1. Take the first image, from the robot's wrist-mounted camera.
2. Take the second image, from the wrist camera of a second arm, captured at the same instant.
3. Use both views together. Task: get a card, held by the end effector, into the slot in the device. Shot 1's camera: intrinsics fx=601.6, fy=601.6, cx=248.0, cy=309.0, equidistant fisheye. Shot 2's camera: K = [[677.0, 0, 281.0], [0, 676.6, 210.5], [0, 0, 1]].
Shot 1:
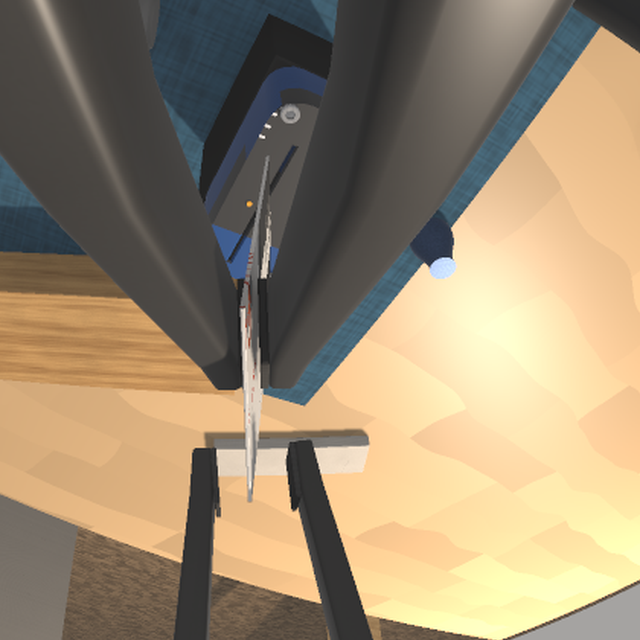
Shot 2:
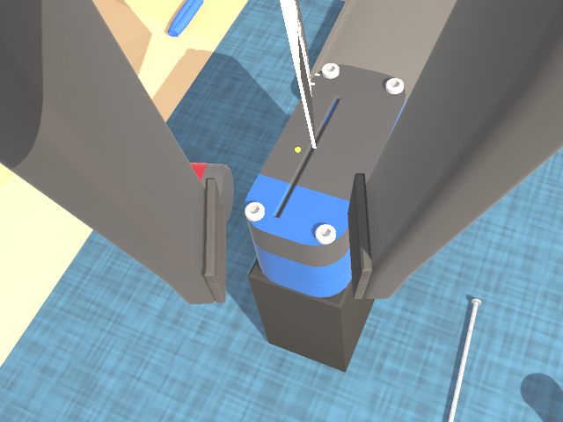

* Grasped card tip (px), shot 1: (268, 235)
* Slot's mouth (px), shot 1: (259, 207)
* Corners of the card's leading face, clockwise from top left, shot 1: (266, 160), (269, 160), (270, 302), (268, 302)
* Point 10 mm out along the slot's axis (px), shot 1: (260, 223)
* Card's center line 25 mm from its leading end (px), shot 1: (264, 273)
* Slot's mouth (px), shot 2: (308, 153)
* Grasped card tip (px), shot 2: (310, 92)
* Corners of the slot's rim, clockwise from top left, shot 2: (335, 98), (338, 99), (279, 213), (276, 212)
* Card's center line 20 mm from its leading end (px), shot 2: (298, 38)
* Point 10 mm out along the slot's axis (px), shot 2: (306, 134)
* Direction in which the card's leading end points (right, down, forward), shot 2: [0.20, 0.67, 0.71]
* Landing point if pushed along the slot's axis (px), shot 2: (314, 141)
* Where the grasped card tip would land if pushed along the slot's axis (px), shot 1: (266, 195)
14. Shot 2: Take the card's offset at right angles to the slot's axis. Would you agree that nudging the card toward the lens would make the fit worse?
No
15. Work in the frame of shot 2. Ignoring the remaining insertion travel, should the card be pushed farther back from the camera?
No.
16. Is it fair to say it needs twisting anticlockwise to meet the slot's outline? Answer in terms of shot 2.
No
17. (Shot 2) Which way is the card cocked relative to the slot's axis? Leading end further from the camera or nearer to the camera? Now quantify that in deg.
9.9° nearer
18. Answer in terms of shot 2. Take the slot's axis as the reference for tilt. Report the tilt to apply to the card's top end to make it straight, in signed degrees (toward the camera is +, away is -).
+9.9°
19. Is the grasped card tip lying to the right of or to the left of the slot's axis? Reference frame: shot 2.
Right
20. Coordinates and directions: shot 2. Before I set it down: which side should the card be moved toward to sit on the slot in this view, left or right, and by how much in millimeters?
Left, 2.5 millimeters
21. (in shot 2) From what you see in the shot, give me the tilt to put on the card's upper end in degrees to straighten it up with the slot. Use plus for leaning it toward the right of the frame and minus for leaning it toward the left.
4.9°
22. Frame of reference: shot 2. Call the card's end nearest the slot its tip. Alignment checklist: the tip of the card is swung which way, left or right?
right
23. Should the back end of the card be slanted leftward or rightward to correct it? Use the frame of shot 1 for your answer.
It should be slanted rightward.
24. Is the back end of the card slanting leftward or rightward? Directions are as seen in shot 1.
It slants leftward.
